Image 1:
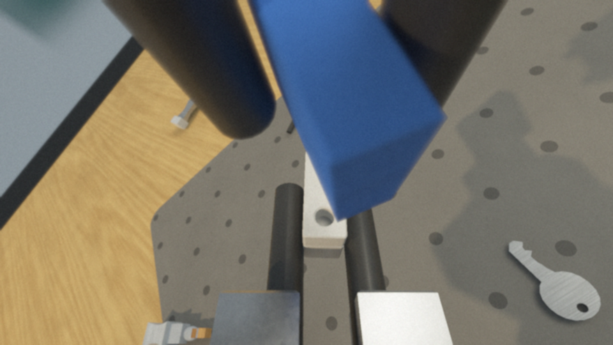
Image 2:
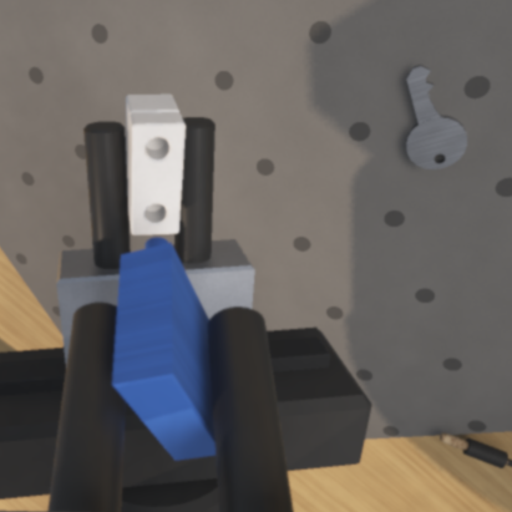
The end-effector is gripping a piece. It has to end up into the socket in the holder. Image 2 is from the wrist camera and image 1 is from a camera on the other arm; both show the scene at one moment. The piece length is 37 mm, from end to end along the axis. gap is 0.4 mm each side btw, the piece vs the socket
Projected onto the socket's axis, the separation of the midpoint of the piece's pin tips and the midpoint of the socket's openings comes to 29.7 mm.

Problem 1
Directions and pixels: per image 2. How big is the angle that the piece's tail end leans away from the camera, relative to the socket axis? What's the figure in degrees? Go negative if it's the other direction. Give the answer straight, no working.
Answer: 11
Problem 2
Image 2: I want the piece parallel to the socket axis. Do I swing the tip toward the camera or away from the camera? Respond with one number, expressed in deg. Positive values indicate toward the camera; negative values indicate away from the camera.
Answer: -11
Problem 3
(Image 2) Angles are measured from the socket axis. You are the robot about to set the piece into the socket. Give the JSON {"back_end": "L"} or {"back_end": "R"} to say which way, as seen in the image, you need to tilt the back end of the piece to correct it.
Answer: {"back_end": "R"}
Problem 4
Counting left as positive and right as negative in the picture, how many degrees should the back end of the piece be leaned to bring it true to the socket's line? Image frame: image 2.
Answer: -9°
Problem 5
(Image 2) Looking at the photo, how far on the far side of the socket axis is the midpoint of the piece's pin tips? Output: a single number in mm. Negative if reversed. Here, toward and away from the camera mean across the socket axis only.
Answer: 6
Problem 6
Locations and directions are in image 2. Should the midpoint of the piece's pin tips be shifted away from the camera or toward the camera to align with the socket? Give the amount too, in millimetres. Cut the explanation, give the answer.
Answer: Toward, 6 mm
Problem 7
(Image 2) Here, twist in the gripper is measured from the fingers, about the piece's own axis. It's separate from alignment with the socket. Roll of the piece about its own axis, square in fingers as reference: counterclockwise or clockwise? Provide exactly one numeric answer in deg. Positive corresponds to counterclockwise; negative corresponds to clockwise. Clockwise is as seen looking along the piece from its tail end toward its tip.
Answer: 23
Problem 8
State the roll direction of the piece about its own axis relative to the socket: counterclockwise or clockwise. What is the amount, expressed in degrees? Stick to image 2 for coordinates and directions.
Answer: Counterclockwise, 23°
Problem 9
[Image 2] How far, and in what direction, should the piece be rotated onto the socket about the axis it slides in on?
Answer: 23 degrees clockwise
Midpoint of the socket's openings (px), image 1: (324, 189)
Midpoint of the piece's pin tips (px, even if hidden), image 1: (331, 152)
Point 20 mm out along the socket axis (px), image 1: (328, 153)
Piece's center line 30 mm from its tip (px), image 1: (320, 55)
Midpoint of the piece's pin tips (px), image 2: (171, 270)
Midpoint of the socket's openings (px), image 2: (157, 183)
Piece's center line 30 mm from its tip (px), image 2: (173, 391)
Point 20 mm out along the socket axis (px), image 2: (167, 222)
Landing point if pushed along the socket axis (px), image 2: (156, 206)
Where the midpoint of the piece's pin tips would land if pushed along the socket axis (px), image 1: (324, 209)
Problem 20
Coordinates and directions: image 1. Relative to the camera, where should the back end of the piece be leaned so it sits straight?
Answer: Away from the camera
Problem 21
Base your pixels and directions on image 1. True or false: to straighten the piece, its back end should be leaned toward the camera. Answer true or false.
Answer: false
